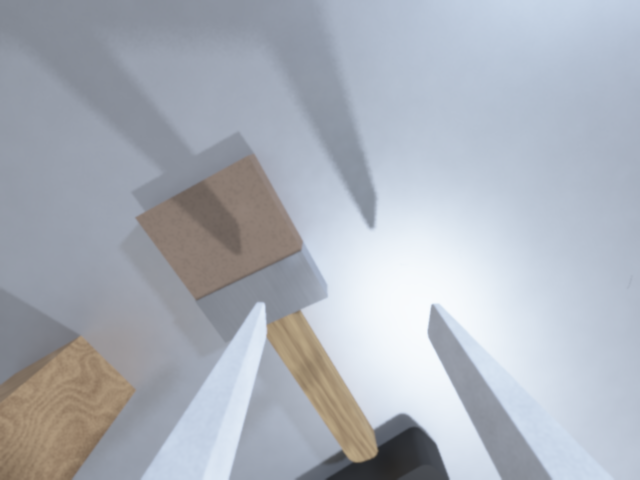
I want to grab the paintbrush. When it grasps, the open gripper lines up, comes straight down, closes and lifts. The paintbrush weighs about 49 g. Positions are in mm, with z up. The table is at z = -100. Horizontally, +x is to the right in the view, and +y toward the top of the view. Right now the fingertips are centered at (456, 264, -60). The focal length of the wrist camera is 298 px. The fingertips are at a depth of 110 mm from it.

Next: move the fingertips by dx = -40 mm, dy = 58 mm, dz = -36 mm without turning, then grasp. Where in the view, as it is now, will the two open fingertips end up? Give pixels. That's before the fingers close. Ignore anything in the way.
(175, 148) and (319, 149)

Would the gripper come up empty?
Yes.
